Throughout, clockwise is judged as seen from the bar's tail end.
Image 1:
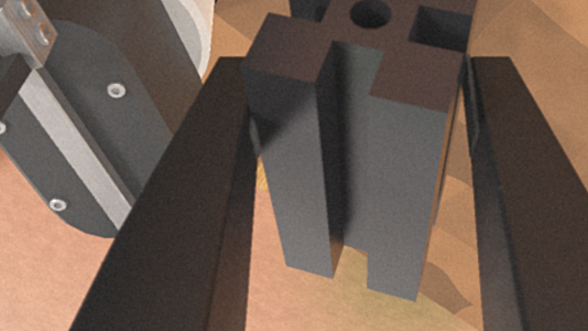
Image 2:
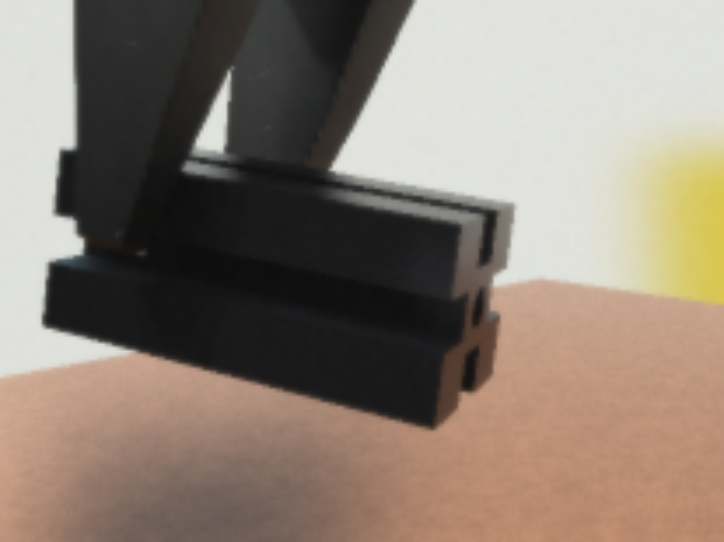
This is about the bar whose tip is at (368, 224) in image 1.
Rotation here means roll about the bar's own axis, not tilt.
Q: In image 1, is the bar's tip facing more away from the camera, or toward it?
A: away

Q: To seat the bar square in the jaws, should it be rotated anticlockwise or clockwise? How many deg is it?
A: anticlockwise, 16°

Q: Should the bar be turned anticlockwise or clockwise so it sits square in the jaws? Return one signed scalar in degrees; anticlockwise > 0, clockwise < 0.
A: 16
